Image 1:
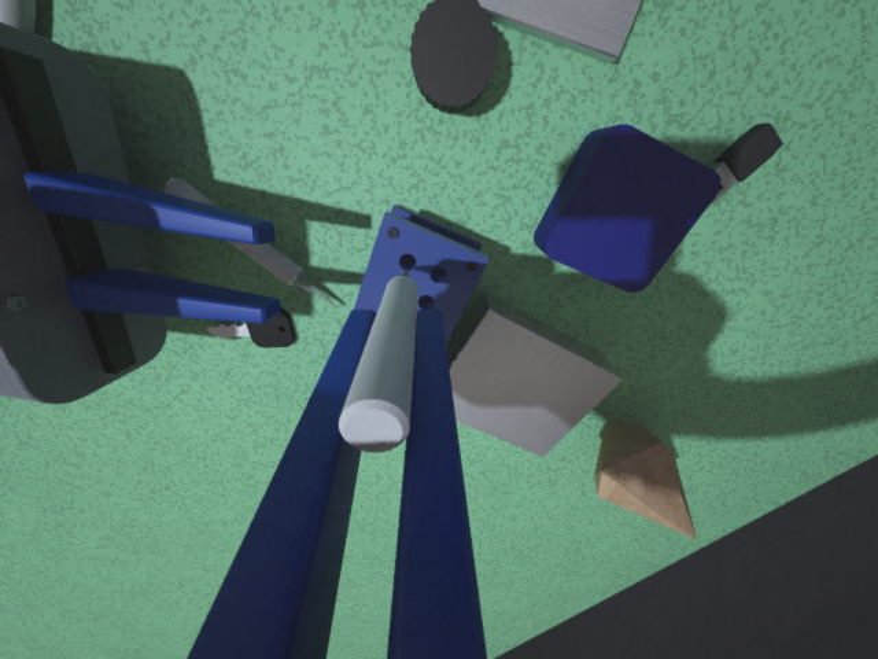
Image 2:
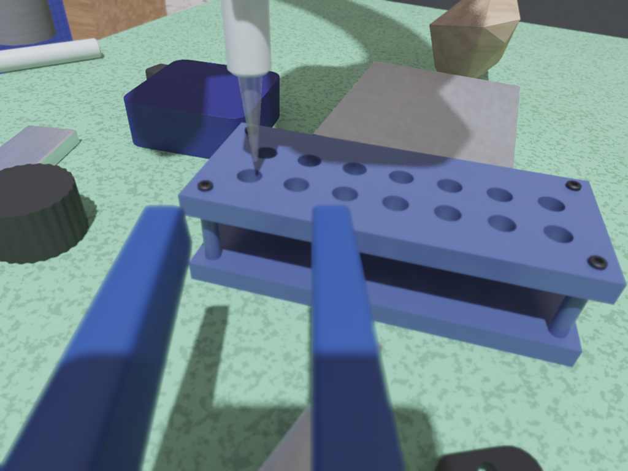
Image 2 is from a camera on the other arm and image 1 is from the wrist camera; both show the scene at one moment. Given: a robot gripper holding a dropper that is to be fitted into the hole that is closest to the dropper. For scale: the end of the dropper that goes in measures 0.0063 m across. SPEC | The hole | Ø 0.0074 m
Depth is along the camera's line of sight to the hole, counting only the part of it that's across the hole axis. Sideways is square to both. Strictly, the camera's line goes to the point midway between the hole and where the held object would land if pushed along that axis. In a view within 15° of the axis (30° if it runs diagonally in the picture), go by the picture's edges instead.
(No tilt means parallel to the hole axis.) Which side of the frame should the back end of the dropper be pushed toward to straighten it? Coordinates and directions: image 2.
Right
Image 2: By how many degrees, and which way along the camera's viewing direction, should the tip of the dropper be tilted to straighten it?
2.3° away from the camera
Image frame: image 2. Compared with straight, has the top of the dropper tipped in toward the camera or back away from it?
It has tipped 2.3 degrees back away from the camera.
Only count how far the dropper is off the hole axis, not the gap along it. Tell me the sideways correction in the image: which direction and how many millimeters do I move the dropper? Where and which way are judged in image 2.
Left, 1.8 mm
